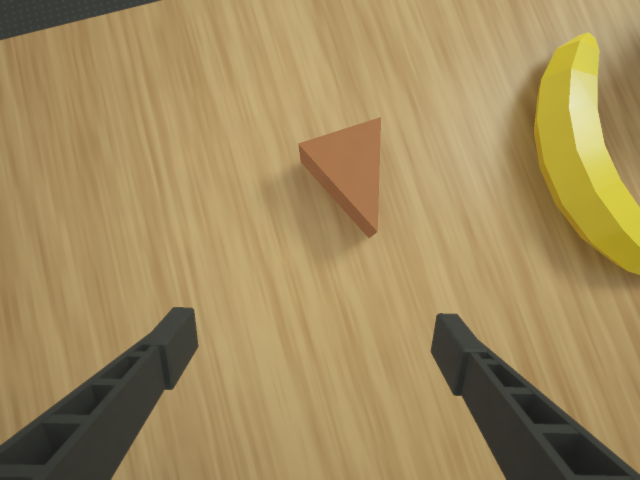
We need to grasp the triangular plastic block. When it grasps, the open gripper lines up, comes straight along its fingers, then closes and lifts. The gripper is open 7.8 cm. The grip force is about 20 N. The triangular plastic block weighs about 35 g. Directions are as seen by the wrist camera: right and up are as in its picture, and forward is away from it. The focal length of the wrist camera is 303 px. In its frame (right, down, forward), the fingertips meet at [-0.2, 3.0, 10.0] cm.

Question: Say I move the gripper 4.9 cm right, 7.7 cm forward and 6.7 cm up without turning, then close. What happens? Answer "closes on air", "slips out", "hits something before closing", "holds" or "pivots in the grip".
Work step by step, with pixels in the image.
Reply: Open fingertips: [334, 174] and [467, 177]
Their height above the table: 1.4 cm
Way in: a finger hits the triangular plastic block at [334, 183].
Answer: hits something before closing
